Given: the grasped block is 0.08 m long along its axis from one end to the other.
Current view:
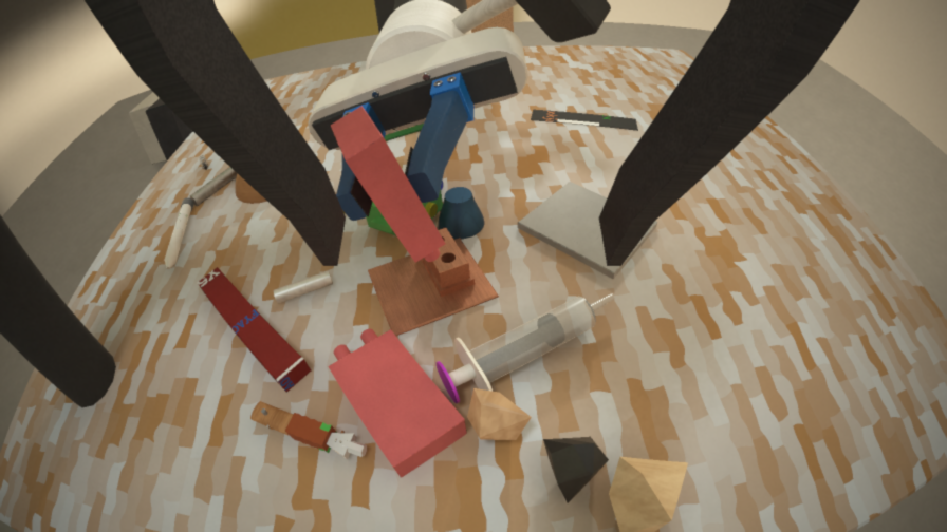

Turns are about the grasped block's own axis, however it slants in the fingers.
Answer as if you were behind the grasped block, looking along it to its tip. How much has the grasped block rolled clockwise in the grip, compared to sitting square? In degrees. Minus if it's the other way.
-28
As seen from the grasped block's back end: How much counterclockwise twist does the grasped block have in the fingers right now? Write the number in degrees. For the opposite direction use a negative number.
28
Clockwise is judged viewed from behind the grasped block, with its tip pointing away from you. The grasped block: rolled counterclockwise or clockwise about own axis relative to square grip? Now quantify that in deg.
counterclockwise, 28°
